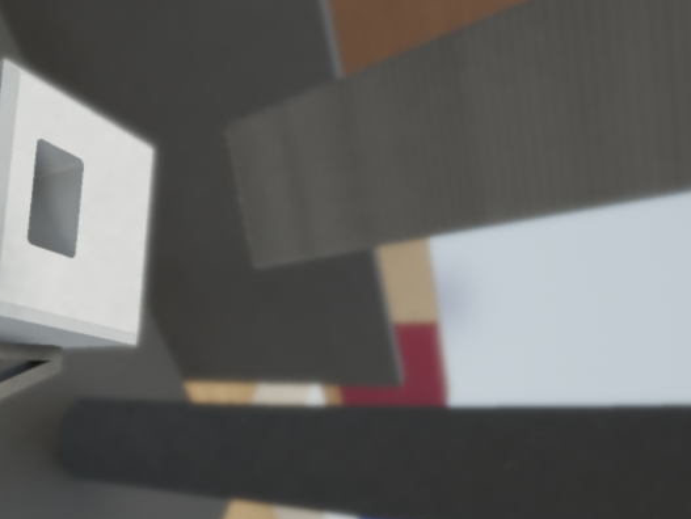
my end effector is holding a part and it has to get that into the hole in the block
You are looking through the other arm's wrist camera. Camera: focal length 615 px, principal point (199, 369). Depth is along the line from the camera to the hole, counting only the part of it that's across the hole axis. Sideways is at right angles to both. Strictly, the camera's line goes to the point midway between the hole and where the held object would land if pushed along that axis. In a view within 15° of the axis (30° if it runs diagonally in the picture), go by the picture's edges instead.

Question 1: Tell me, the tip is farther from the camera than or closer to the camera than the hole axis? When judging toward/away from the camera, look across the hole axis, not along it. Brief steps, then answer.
Tip at (259, 196), hole at (56, 199)
Gap along the axis ≈ 27.4 mm
Pushed straight in, it lands at (55, 237)
Its miss has a component of 12.1 px closer to the camera
Scale that way ≈ 6.68 px/mm
Offset = 12.1 / 6.68 = 1.8 mm
Final answer: Closer

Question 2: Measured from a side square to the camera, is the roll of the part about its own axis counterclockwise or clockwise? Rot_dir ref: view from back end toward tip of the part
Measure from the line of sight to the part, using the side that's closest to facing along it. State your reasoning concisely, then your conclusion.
Across its tip, its midline runs from (247, 132) to (271, 256)
Square to the camera, that would run from (244, 133) to (274, 256)
So it's rolled about 4° clockwise
Final answer: Clockwise

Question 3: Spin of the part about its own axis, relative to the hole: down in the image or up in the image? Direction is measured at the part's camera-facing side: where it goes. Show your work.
Across its tip, its midline runs from (247, 132) to (271, 256)
Matched to the hole, that would run from (263, 137) to (255, 255)
So it's rolled about 24° down in the image
Final answer: Down

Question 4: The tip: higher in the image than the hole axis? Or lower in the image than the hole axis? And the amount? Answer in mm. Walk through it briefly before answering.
Tip at (259, 196), hole at (56, 199)
Gap along the axis ≈ 27.4 mm
Pushed straight in, it lands at (55, 237)
Its miss has a component of 36.6 px down in the image
Scale that way ≈ 9.13 px/mm
Offset = 36.6 / 9.13 = 4.0 mm
Final answer: Lower, 4.0 mm

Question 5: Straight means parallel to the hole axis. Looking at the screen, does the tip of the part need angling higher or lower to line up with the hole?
Higher

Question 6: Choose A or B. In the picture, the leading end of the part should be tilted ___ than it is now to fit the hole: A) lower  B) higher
B

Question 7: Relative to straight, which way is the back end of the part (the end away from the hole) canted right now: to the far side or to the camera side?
Camera side

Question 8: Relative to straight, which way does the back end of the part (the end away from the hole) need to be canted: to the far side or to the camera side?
Far side

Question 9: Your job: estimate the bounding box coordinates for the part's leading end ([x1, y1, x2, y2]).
[225, 131, 289, 262]

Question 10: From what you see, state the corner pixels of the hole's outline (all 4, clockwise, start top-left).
(37, 136), (84, 160), (75, 259), (26, 243)

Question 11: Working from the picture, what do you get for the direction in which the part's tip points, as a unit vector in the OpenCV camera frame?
[-0.69, 0.01, 0.73]
